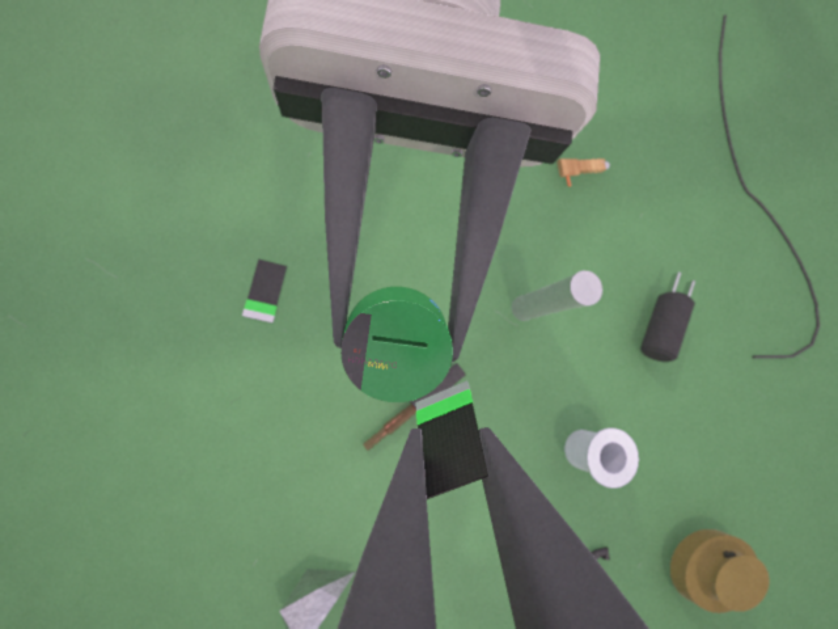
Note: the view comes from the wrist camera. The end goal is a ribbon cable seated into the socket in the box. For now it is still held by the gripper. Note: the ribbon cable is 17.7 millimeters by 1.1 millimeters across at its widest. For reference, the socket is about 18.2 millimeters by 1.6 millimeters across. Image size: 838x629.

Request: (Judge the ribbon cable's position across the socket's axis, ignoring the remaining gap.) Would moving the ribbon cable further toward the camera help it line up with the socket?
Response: Yes
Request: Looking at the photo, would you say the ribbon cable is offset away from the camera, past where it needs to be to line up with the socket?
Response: Yes
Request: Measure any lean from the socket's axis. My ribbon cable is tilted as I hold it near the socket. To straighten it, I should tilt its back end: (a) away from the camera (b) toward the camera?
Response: b
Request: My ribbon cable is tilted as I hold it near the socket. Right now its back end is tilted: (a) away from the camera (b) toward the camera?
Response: a
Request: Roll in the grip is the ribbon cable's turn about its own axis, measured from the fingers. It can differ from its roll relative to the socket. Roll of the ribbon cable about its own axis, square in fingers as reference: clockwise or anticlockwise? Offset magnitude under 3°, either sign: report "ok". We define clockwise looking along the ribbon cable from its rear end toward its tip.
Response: anticlockwise
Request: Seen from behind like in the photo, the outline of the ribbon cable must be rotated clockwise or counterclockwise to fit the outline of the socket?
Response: clockwise
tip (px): (441, 392)
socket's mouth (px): (400, 342)
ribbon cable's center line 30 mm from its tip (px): (452, 468)
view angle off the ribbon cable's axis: 39°
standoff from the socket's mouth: 12.4 mm
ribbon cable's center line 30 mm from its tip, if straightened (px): (454, 454)
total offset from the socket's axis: 17.5 mm
